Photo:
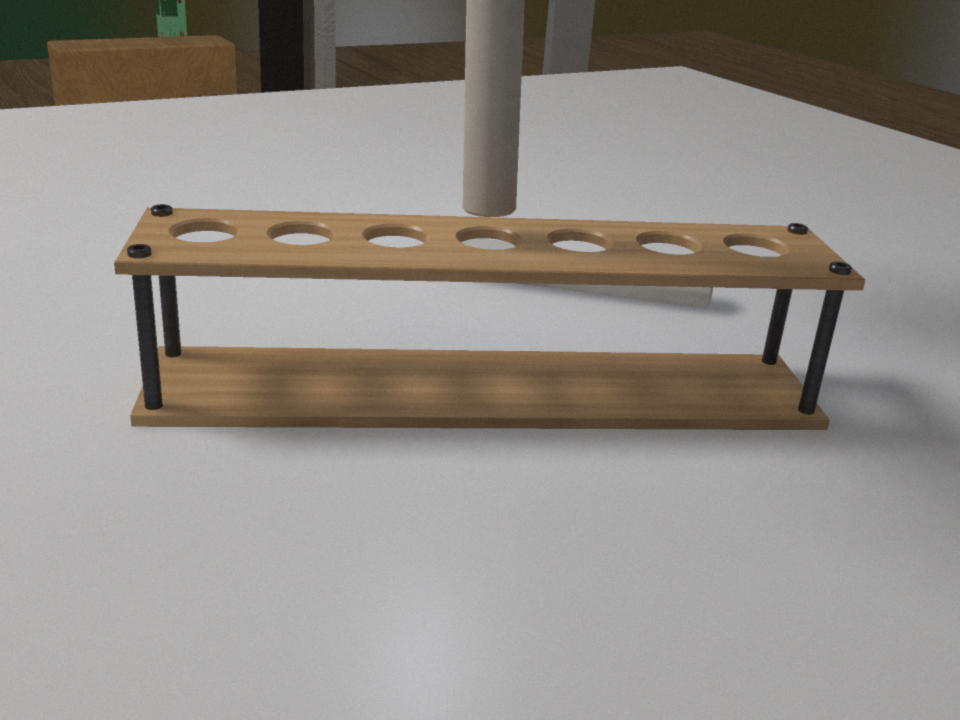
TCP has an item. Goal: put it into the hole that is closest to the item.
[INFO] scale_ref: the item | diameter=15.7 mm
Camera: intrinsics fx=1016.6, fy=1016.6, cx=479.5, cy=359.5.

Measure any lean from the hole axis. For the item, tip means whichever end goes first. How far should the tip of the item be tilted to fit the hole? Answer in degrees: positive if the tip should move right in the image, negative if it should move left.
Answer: -2°
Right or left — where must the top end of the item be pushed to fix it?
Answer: It must be pushed to the right.
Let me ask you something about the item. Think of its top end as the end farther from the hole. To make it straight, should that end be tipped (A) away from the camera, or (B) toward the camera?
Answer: B
